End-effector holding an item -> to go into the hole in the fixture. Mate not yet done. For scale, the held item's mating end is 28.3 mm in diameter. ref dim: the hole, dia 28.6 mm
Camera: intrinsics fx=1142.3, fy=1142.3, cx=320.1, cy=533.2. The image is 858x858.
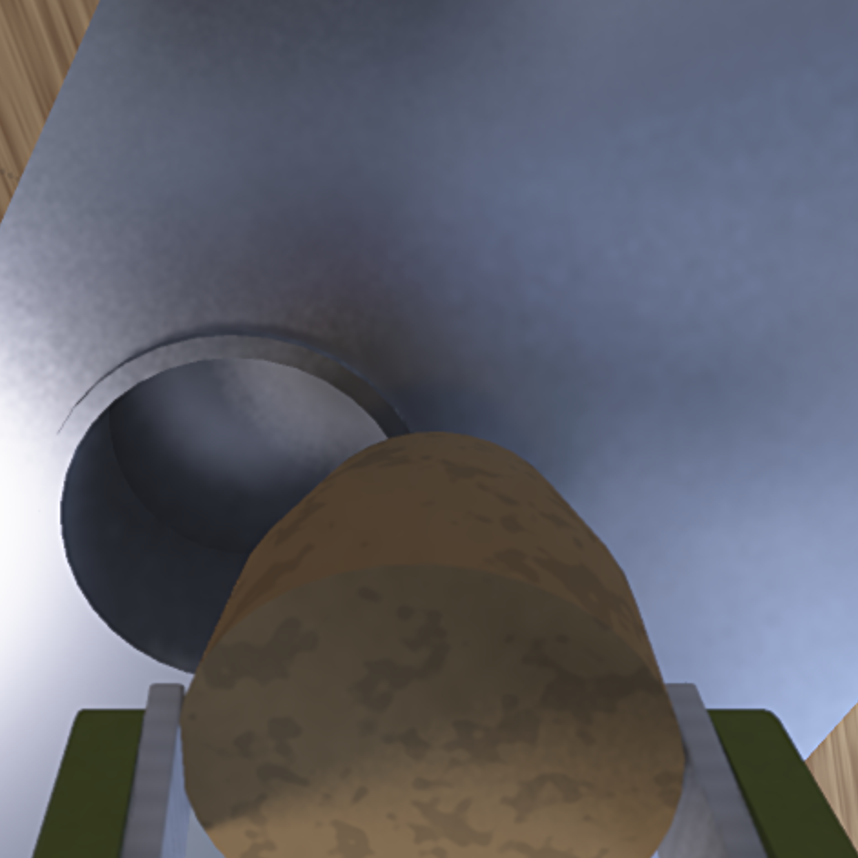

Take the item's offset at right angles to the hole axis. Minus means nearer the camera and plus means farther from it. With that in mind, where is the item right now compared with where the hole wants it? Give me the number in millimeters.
+1.4 mm
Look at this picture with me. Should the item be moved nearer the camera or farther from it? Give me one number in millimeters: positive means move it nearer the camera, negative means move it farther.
+1.4 mm
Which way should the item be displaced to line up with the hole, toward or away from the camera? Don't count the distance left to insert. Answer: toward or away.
toward
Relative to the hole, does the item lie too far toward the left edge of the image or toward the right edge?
It lies too far toward the right edge.
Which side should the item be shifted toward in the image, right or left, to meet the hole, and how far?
Left, 15.6 mm
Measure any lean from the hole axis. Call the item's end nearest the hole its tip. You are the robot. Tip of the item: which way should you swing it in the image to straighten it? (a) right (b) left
b
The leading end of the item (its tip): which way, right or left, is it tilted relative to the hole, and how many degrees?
Right, 7°
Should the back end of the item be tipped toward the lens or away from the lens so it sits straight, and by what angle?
Toward the lens, 6°
